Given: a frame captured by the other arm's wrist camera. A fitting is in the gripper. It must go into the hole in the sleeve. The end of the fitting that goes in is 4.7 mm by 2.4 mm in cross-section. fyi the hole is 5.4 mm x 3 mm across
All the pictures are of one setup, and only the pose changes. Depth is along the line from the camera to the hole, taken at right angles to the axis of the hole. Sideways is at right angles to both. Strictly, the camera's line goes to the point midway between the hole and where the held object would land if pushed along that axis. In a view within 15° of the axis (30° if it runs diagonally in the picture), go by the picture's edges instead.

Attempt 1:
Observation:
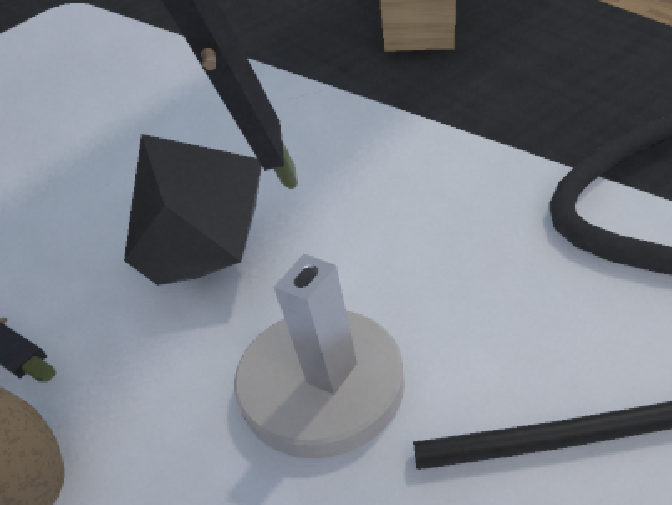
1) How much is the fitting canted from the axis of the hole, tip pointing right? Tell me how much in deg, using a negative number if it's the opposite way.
11

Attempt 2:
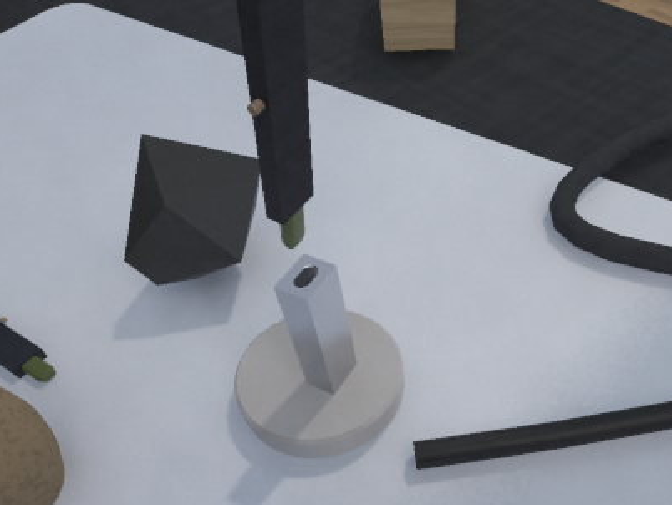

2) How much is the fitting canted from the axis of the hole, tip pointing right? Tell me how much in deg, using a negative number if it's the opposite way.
-8

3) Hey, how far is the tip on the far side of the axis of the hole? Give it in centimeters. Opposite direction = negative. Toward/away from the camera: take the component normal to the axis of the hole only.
-0.34

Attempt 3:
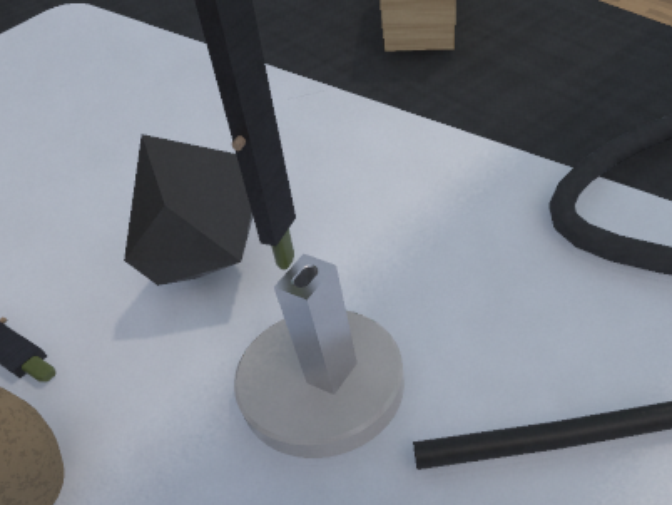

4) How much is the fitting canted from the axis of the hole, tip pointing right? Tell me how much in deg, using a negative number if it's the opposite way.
-3

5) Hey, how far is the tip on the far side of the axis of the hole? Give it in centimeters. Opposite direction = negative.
0.28

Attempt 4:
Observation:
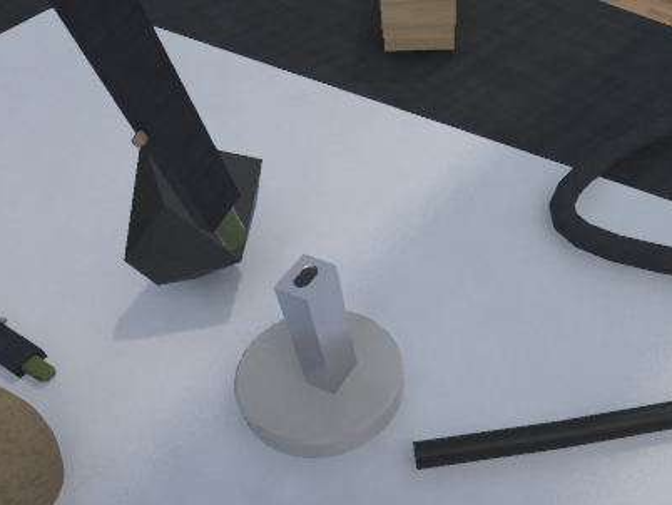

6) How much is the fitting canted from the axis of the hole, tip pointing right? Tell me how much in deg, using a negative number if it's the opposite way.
7

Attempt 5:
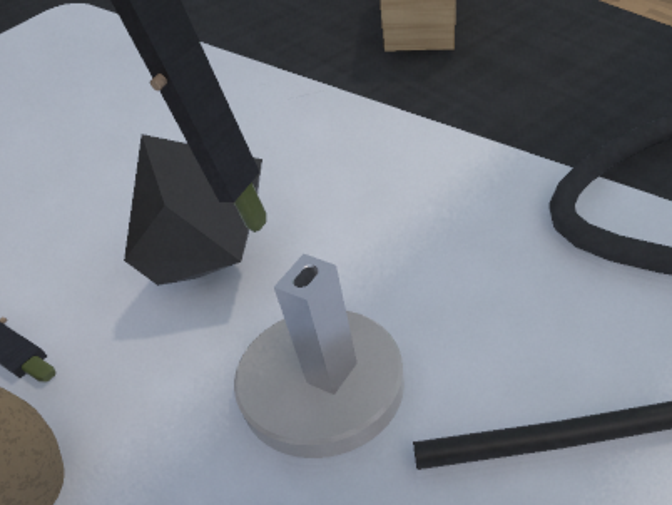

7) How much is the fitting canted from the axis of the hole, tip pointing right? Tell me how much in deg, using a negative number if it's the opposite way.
8

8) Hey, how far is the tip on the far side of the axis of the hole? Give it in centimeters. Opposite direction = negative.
0.25

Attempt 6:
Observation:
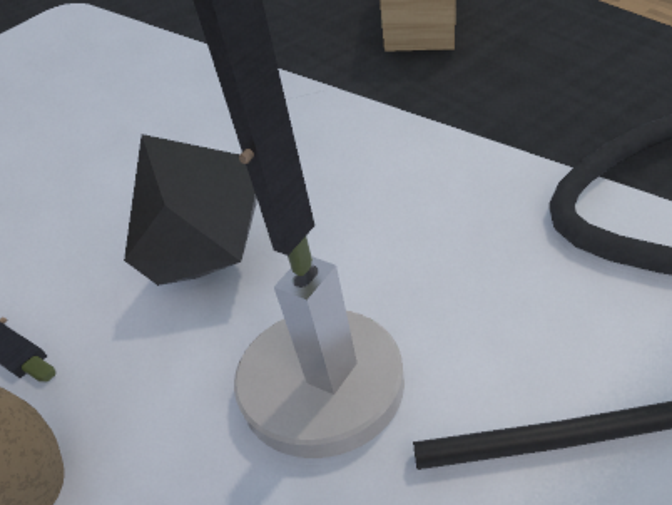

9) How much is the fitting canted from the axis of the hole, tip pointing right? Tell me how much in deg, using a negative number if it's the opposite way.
0

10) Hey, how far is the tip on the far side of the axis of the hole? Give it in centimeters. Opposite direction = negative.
0.00

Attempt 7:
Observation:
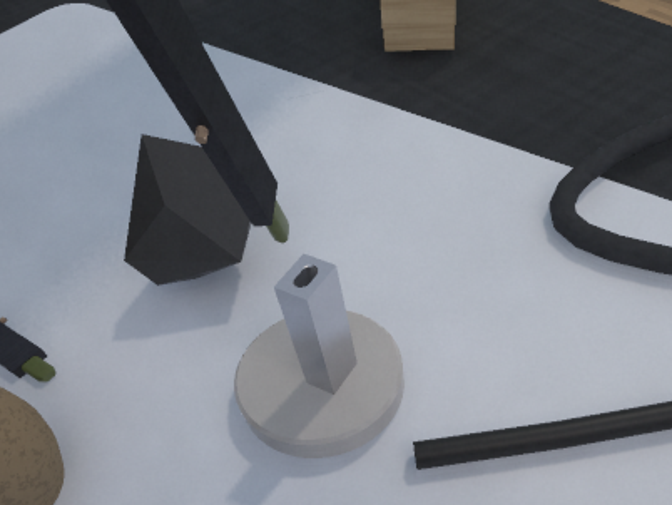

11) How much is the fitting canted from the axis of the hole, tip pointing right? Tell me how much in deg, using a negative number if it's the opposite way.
10

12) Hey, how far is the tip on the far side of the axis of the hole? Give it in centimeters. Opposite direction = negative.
-0.01

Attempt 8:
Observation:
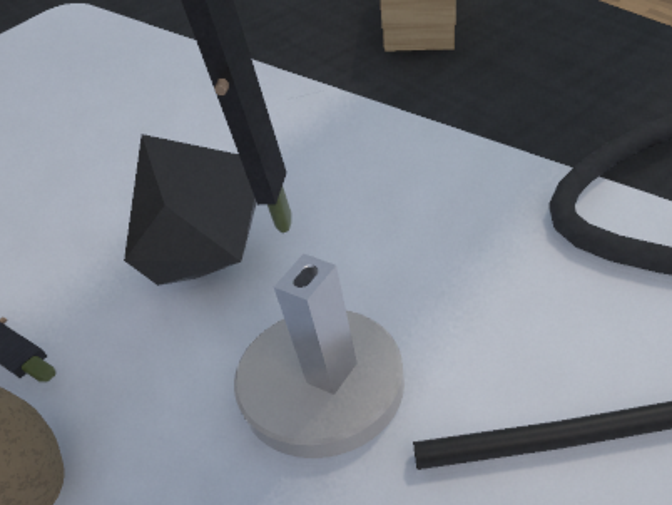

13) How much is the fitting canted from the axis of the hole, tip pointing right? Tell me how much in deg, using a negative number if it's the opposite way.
2

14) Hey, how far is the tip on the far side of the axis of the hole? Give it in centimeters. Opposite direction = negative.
0.10
